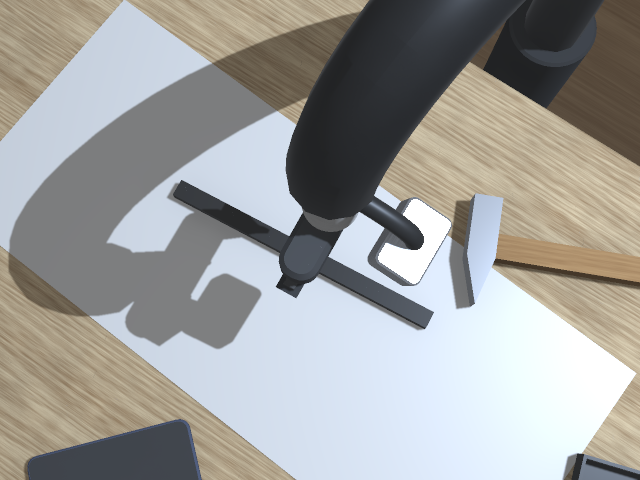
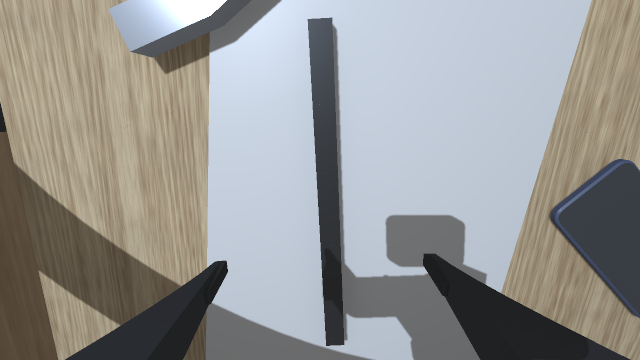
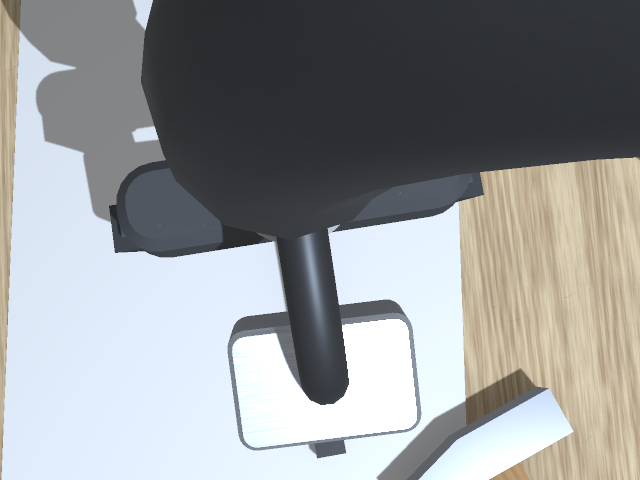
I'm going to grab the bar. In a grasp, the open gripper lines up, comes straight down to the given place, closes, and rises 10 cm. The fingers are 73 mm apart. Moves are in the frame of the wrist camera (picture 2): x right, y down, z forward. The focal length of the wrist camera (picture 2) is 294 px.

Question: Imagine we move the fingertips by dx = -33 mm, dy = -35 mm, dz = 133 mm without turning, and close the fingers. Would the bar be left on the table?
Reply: Yes

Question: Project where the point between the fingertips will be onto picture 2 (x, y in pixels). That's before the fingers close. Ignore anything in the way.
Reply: [282, 175]

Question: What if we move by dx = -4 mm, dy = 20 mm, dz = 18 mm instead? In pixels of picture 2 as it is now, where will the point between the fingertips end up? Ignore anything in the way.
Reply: [314, 295]

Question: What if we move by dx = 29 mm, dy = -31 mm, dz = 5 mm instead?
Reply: [398, 180]

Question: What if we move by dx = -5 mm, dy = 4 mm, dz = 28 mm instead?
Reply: [312, 253]

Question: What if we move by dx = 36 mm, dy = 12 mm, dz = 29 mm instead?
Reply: [400, 270]

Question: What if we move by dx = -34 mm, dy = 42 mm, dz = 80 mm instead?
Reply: [270, 292]

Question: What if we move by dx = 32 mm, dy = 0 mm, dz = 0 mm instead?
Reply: [410, 262]

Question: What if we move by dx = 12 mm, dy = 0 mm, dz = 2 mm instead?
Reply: [357, 260]
